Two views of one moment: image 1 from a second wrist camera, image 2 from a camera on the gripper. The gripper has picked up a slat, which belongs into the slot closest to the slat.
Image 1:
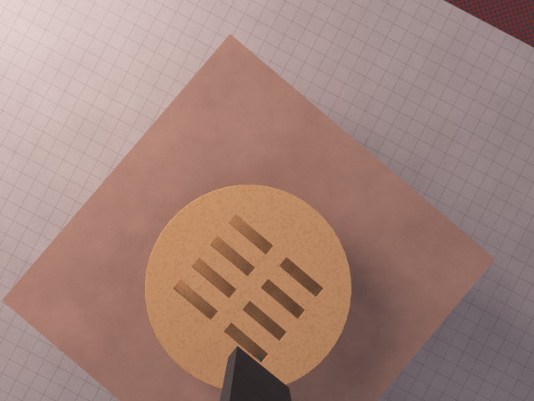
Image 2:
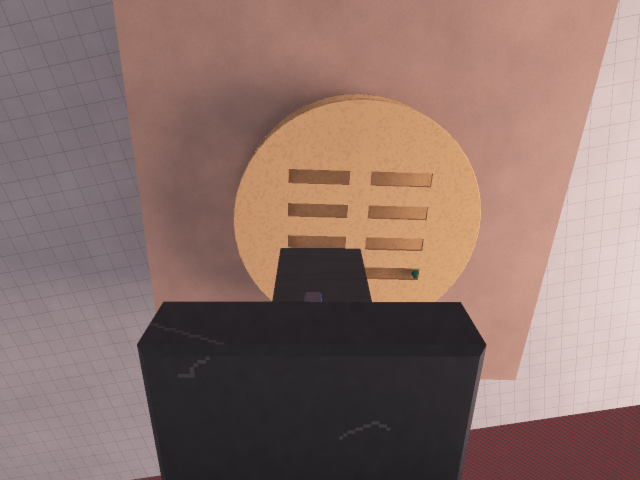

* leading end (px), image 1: (258, 372)
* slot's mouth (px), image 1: (264, 321)
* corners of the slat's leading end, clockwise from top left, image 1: (237, 345), (289, 387), (280, 399), (228, 357)
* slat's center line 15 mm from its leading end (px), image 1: (259, 389)
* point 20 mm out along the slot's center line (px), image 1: (264, 333)
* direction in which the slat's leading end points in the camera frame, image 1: [-0.03, 0.04, 1.00]
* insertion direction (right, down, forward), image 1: [-0.01, 0.01, 1.00]
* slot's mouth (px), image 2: (317, 210)
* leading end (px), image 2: (320, 255)
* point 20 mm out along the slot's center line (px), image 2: (318, 225)
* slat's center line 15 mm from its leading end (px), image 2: (321, 276)
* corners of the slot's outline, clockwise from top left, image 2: (287, 203), (348, 204), (347, 218), (287, 216)
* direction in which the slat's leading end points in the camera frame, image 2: [-0.01, -0.43, 0.90]
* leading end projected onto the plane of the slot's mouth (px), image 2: (318, 202)
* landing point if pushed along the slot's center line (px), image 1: (260, 325)
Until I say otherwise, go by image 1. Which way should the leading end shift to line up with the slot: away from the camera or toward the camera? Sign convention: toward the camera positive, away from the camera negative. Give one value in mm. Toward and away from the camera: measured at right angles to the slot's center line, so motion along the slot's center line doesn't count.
3
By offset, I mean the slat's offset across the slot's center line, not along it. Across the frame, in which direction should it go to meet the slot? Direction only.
right
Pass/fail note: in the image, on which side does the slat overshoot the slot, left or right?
Left
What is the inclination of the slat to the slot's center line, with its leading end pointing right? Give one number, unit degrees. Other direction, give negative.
-1
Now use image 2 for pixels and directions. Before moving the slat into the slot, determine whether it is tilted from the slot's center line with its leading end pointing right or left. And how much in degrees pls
0 degrees
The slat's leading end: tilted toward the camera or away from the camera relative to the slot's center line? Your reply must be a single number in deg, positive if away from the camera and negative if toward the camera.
-2
